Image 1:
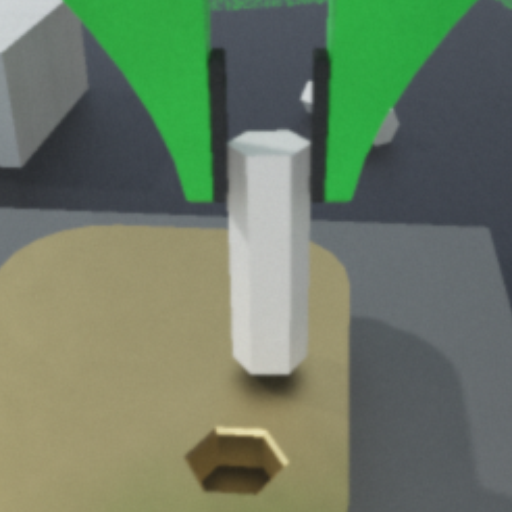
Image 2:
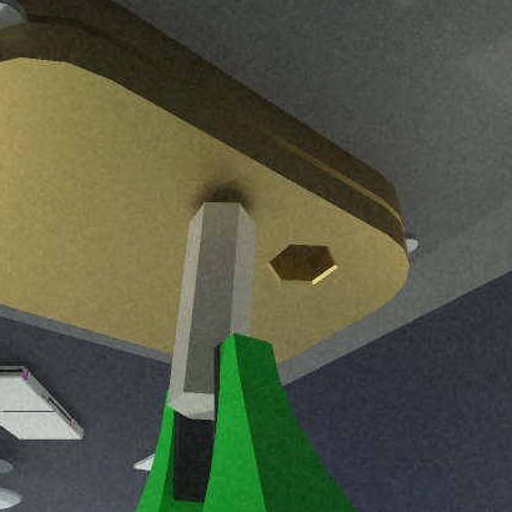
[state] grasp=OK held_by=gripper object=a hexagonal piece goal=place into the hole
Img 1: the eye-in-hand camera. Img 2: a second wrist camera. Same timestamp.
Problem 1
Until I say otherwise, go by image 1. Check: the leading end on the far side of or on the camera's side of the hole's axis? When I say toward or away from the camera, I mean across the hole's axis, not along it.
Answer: Far side
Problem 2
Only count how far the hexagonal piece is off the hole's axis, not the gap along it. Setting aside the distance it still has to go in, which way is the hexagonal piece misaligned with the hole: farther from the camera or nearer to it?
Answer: Farther
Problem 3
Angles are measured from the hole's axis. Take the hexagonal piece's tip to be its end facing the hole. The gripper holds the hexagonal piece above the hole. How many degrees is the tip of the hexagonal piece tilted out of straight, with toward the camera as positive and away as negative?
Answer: +4°
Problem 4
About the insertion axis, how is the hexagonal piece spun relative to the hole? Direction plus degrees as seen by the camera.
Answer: CCW 5°
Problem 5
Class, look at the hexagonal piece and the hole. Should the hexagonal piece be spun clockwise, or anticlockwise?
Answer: clockwise
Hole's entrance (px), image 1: (235, 459)
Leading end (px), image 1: (270, 355)
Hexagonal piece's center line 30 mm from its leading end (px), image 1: (269, 186)
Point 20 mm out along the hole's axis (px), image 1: (233, 349)
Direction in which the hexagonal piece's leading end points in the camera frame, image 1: [0.01, 0.87, 0.50]
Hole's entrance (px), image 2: (302, 265)
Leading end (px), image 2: (222, 224)
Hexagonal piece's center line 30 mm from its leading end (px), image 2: (209, 369)
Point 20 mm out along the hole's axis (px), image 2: (307, 349)
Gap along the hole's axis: 2.2 mm
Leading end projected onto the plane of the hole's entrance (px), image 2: (222, 214)
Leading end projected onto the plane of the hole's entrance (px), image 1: (270, 366)
